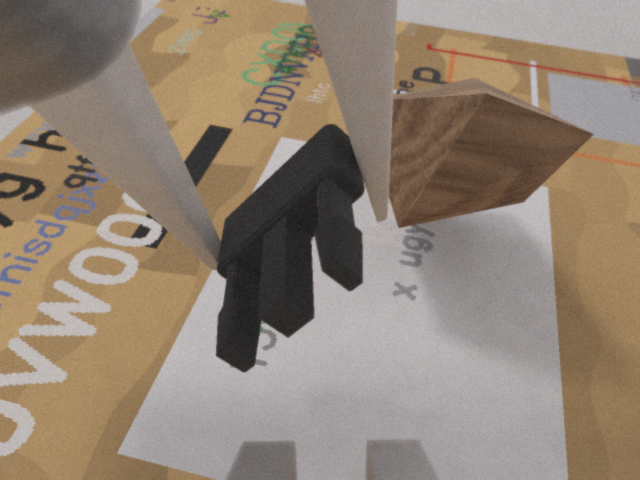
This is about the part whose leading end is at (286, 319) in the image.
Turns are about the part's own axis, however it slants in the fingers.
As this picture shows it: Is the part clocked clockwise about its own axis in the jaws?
No
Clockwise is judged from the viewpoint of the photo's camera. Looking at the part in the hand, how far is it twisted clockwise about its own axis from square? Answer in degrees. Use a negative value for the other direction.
-27
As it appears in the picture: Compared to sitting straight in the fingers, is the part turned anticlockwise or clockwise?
Anticlockwise
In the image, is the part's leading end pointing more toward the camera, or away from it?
Toward
